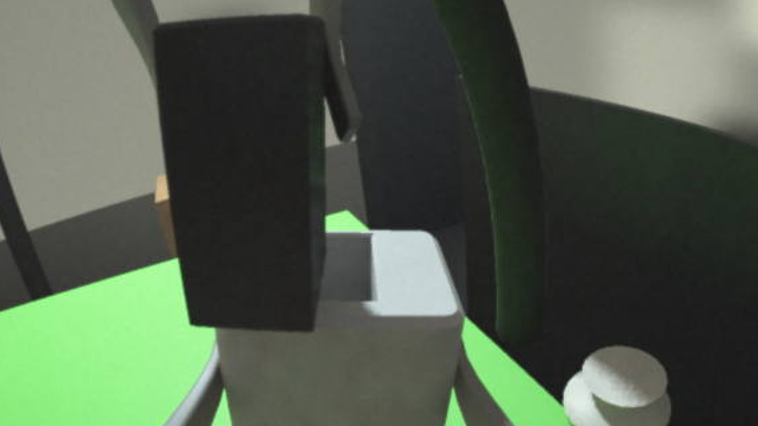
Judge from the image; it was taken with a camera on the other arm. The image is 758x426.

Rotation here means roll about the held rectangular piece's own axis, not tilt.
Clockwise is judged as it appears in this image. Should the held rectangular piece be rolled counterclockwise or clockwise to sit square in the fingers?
Counterclockwise
